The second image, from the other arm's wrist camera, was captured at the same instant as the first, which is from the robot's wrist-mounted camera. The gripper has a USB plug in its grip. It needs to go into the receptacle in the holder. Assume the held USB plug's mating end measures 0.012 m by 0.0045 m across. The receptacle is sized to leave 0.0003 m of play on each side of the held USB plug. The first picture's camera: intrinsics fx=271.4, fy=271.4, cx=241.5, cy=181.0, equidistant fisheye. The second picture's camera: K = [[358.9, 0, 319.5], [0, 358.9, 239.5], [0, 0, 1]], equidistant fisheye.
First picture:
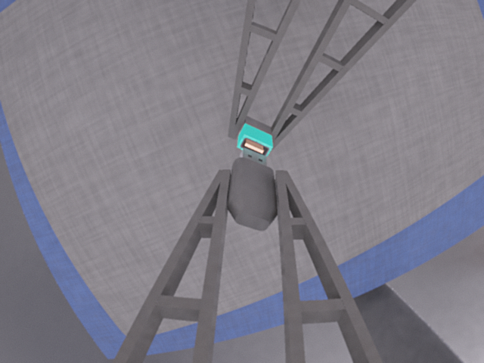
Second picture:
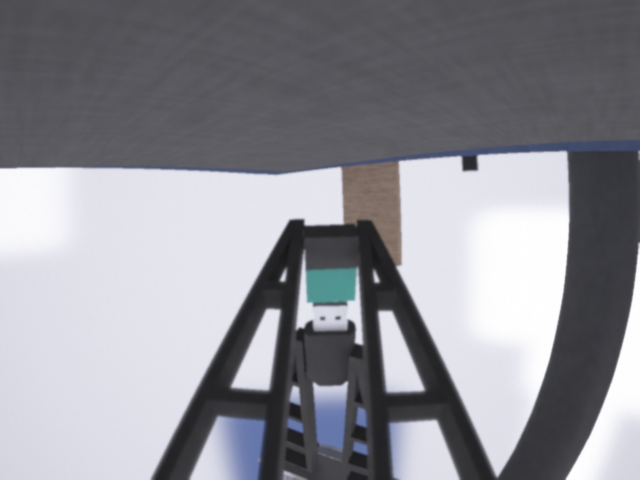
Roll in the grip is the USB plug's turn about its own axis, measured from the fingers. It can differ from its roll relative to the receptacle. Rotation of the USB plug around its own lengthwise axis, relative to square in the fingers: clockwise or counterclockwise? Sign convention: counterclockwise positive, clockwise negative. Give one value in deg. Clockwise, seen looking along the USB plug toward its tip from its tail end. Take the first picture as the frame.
-24
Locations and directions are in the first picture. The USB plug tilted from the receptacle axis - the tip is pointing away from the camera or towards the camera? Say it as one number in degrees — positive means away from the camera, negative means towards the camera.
0
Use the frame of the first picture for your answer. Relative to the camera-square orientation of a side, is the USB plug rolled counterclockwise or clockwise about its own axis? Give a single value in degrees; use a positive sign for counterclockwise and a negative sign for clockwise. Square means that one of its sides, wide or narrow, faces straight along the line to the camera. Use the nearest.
-24
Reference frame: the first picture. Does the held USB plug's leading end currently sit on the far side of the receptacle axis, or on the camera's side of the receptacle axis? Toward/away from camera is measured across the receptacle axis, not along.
Far side
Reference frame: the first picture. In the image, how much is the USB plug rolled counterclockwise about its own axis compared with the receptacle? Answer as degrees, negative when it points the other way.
2
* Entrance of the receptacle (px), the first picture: (255, 147)
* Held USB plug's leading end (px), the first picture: (253, 155)
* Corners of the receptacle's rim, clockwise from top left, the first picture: (245, 138), (268, 148), (263, 156), (241, 146)
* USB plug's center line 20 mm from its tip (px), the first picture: (253, 180)
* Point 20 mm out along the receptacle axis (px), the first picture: (254, 170)
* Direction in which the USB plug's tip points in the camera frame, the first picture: [0.04, -0.60, 0.80]
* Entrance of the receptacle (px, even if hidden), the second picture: (330, 294)
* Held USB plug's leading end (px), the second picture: (330, 301)
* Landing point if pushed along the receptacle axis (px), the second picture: (330, 291)
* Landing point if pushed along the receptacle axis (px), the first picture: (253, 150)
